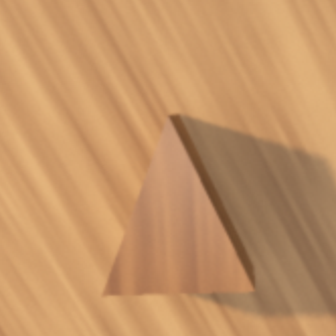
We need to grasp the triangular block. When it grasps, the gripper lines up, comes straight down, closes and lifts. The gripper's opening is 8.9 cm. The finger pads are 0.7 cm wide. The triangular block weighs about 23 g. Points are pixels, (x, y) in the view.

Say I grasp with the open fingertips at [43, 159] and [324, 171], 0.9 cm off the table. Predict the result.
It's held firmly, and lifts cleanly.
